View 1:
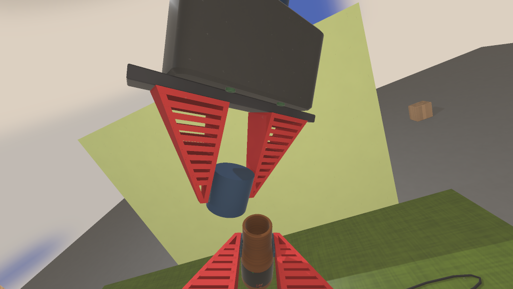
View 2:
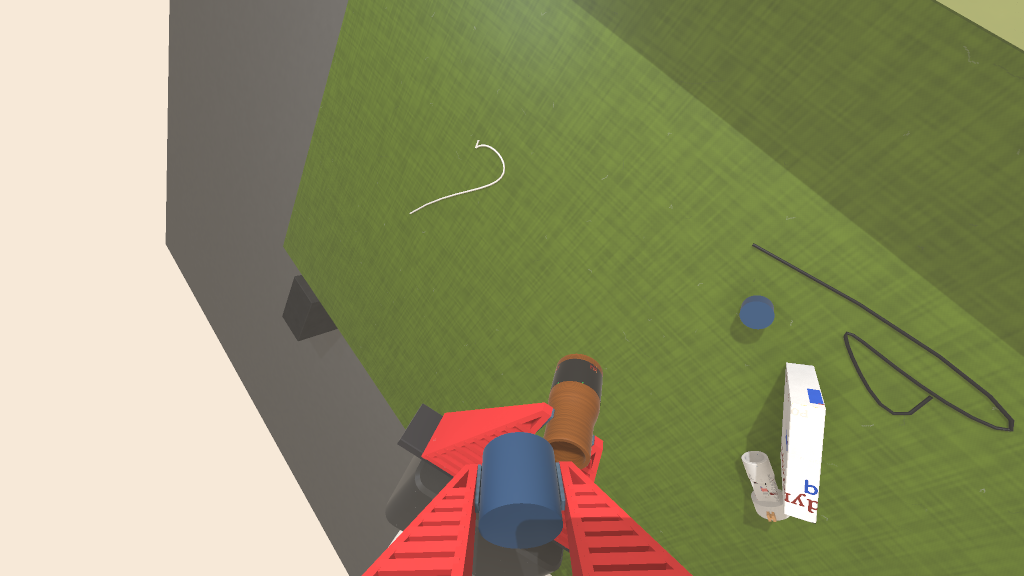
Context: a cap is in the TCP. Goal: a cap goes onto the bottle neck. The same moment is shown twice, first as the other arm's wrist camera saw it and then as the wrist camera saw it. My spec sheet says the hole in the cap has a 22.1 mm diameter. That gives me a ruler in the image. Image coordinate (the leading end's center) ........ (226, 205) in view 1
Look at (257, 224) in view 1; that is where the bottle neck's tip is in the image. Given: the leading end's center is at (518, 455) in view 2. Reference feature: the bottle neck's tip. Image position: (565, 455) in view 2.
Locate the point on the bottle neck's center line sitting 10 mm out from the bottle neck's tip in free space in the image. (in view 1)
(257, 212)

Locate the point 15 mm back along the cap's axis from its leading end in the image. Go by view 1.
(231, 184)

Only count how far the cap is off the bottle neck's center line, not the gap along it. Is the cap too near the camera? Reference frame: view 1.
No

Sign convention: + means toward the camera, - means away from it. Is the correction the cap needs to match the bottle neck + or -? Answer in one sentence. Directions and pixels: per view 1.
The correction is +.

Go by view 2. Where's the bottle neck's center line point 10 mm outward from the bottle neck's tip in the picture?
(561, 477)

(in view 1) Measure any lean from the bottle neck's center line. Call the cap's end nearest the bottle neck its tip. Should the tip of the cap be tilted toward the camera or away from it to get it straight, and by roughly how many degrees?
Away from the camera, 8°

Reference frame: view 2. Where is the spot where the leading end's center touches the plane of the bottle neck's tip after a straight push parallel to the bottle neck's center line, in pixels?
(527, 425)

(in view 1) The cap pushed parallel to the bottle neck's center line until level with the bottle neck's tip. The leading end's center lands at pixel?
(227, 221)

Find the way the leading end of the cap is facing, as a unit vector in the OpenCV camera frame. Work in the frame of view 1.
[-0.24, 0.95, 0.21]

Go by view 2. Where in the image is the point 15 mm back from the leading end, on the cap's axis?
(519, 495)

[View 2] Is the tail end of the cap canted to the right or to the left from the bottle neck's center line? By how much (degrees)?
16 degrees right
